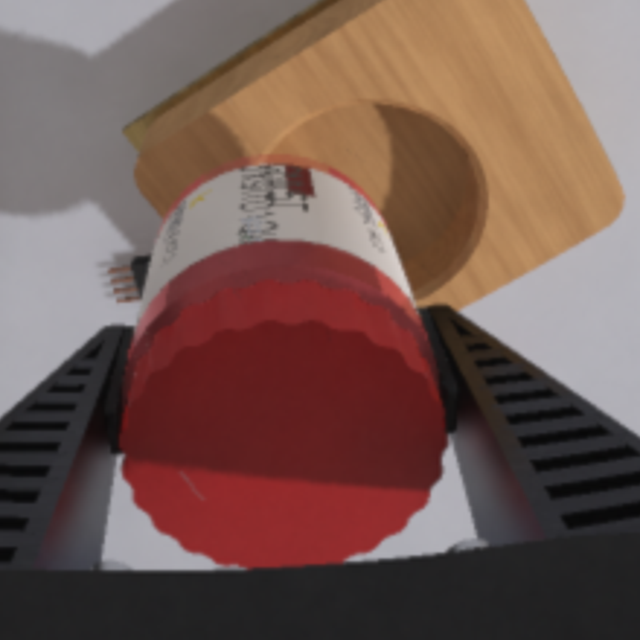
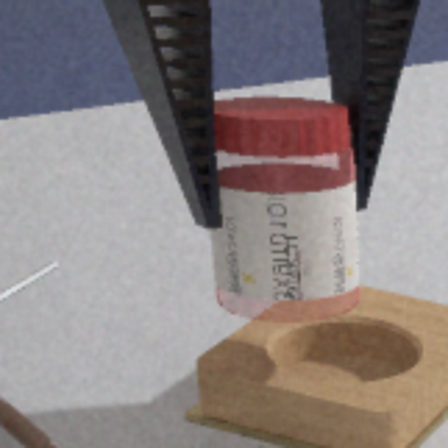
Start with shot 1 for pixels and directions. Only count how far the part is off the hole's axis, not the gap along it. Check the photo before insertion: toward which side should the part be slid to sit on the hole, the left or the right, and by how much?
The right, 22.3 mm
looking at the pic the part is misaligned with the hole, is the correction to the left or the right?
to the right
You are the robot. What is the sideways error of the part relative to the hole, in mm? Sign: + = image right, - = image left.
-22.3 mm
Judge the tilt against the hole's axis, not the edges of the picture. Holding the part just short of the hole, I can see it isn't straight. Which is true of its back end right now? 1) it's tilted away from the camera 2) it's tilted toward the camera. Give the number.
2
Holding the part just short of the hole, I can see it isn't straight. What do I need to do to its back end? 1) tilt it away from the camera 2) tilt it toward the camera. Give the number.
1
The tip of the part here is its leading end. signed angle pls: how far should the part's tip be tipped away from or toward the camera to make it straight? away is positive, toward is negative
-7°
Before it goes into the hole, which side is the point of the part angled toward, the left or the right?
It's angled toward the left.
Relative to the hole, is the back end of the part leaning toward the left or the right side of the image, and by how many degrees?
Toward the right side, 3 degrees
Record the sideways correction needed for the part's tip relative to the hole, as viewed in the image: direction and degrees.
Right, 3°
